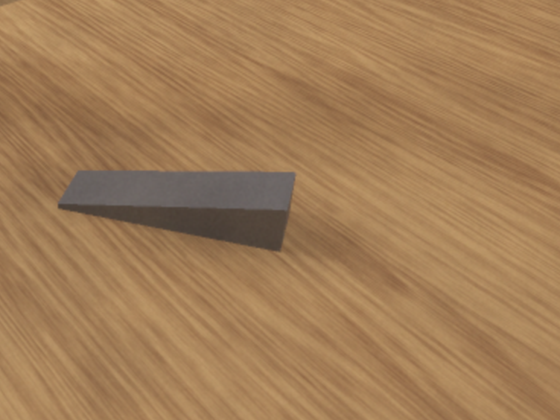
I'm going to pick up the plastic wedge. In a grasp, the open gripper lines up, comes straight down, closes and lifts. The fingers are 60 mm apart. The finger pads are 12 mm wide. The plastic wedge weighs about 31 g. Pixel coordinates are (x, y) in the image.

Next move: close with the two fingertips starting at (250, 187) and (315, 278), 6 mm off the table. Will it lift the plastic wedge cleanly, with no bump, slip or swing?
No
